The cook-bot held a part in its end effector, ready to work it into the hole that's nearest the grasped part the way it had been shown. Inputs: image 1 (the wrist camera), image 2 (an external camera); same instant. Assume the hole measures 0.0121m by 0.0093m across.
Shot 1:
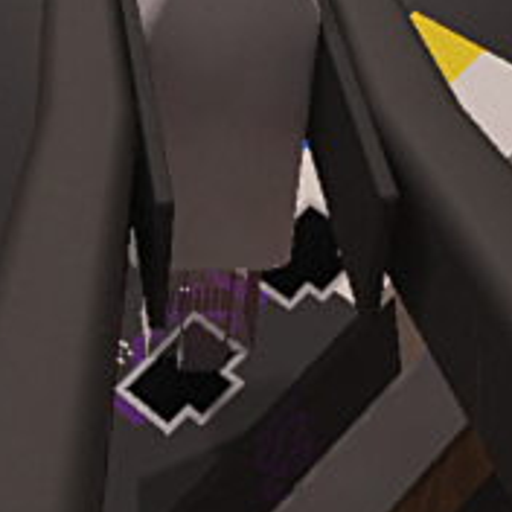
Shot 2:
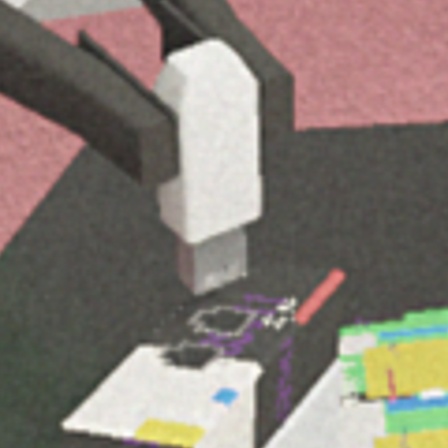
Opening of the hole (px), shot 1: (181, 370)
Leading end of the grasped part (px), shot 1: (196, 335)
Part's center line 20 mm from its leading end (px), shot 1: (207, 199)
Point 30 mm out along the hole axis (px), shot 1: (139, 227)
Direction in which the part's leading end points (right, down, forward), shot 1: [0.00, 0.83, 0.56]
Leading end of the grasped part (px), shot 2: (212, 276)
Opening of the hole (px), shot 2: (226, 321)
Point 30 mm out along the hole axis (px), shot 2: (232, 178)
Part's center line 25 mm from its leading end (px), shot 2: (208, 175)
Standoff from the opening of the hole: 9.5 mm
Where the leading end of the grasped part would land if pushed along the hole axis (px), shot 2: (211, 321)
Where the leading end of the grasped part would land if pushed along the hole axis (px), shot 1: (207, 377)

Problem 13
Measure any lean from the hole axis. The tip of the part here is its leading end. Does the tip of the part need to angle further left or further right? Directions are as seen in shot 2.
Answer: Further left

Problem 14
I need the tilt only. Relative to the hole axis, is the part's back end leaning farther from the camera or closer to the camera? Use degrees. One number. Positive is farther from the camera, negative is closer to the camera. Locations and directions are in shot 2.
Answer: -18

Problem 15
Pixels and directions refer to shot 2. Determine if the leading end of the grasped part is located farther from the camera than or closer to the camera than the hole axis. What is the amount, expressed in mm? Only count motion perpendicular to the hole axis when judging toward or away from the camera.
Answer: 0.5 mm closer

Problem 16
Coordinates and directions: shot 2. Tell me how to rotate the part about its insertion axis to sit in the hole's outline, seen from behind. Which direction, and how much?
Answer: Counterclockwise, 39 degrees

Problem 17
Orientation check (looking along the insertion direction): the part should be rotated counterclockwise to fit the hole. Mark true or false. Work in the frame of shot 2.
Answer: True

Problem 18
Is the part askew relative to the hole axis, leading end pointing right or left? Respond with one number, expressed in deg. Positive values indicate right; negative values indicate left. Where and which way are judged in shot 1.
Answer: -14

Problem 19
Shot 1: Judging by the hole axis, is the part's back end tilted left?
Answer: No
